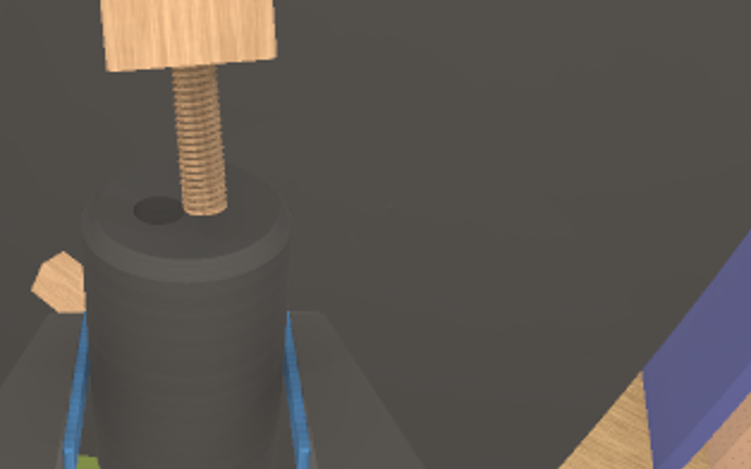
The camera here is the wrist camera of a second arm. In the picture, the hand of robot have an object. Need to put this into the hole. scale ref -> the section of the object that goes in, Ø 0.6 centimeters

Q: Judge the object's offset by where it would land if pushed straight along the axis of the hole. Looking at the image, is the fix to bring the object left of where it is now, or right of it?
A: The fix is to bring it left.
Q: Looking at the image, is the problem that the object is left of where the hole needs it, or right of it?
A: It's right of it.
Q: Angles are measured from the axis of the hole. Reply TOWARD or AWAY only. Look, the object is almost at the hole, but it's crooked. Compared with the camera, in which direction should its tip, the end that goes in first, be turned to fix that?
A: AWAY
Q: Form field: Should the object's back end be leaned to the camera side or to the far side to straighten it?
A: The back end should be leaned 13.1° to the camera side.
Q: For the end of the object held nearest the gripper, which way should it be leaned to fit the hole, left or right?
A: right
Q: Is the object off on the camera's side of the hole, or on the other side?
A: the camera's side
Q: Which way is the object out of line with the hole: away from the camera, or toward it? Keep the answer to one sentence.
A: It is out of line toward the camera.
